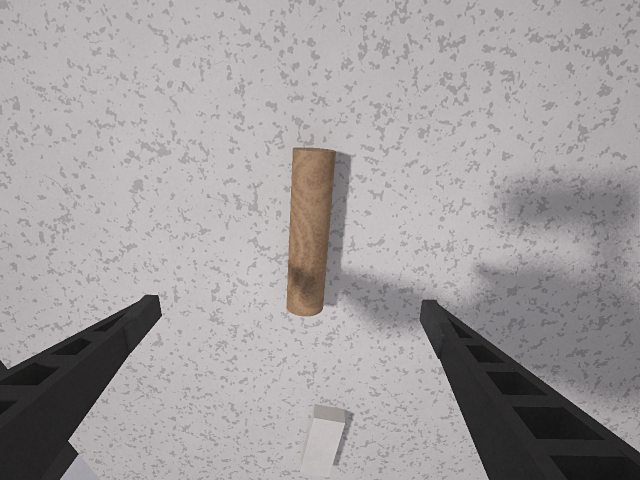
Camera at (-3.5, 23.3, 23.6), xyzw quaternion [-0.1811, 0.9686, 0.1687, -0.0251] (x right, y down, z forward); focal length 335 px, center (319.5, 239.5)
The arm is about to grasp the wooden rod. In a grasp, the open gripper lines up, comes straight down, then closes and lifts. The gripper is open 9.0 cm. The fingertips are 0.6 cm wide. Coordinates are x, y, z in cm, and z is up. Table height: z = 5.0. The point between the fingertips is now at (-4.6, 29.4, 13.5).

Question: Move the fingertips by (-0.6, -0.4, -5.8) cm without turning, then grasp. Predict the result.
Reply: The fingers miss it, and close on air.

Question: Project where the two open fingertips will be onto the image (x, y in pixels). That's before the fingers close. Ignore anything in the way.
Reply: (227, 242) and (404, 245)

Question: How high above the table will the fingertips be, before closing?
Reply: 2.7 cm

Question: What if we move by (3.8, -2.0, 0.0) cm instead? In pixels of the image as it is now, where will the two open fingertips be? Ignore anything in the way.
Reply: (55, 214) and (340, 219)

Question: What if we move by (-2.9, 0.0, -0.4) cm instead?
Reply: (243, 324) and (488, 329)
